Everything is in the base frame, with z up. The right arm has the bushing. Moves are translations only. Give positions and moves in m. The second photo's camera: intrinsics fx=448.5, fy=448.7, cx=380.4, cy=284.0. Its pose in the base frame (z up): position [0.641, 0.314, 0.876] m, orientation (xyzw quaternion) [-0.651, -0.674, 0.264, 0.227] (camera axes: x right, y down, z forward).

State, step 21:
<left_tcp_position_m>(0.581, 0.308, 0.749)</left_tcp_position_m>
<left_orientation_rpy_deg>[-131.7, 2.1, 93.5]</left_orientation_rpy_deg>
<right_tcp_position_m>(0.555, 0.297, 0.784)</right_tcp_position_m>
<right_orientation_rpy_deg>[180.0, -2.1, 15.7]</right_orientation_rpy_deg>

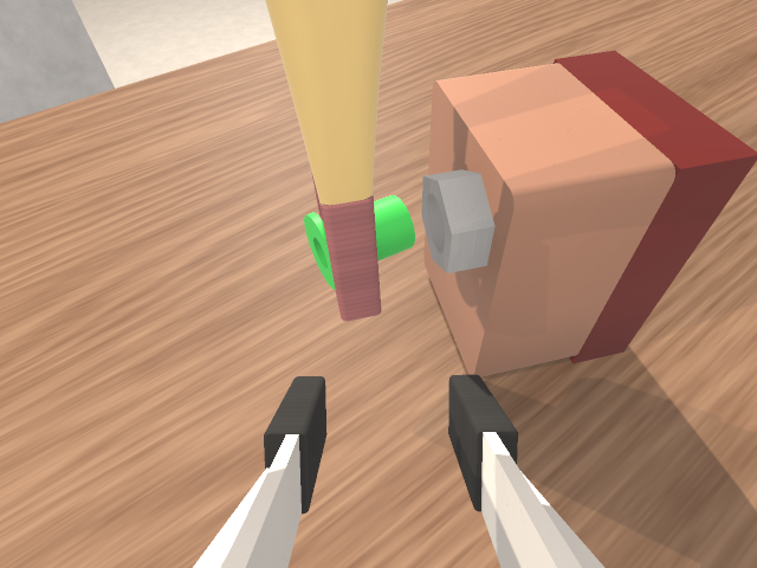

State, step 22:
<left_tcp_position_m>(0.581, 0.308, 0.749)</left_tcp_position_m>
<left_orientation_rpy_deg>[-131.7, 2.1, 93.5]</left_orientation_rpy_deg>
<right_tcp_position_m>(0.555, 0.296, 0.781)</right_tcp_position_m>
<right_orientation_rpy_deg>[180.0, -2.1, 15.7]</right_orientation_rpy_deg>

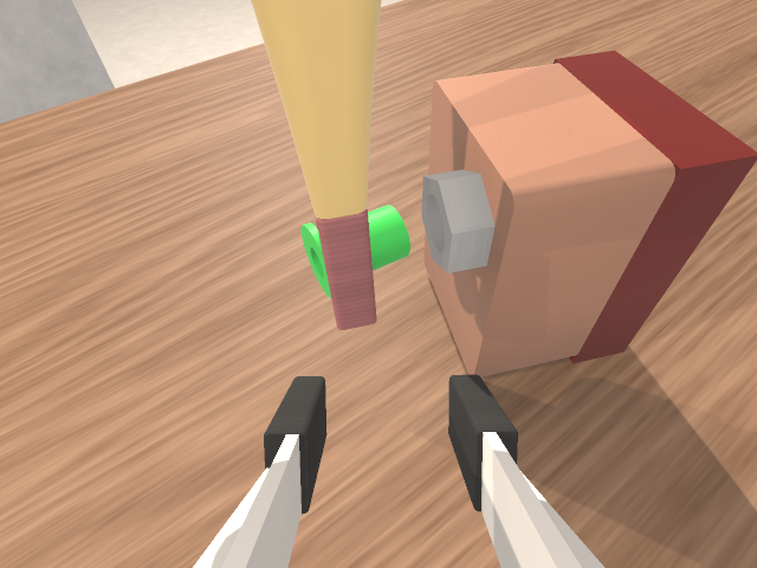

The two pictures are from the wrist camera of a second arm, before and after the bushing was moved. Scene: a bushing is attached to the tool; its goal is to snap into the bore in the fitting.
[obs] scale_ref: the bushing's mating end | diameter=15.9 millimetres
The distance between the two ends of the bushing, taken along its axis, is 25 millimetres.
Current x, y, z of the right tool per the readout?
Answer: (0.555, 0.296, 0.781)

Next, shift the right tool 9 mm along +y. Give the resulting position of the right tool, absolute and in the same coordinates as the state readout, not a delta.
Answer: (0.555, 0.305, 0.781)
